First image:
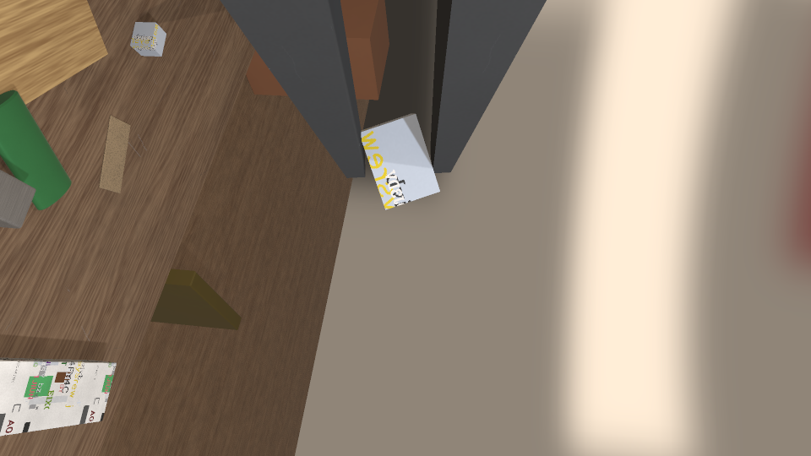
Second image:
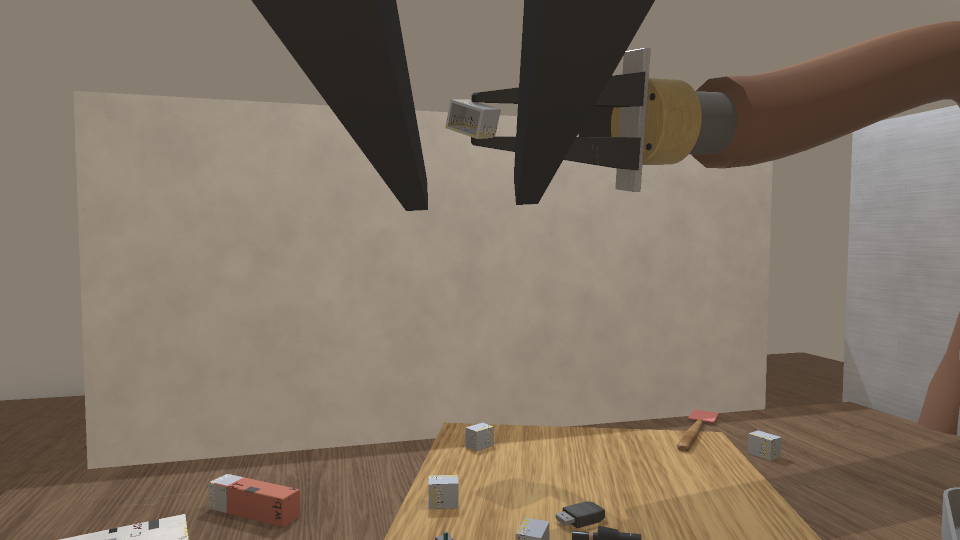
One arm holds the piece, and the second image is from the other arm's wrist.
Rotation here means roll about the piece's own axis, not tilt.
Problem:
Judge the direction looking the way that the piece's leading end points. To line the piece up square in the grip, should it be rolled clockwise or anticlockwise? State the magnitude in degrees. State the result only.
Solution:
Clockwise, 15°
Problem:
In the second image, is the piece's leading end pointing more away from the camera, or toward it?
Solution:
Toward
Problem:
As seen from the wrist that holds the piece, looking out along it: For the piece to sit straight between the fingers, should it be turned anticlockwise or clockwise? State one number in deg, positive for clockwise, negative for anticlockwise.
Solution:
15
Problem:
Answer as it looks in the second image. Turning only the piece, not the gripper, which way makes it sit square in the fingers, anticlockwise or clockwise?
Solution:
Anticlockwise
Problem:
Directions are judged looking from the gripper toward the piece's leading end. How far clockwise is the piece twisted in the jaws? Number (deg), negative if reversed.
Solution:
-15
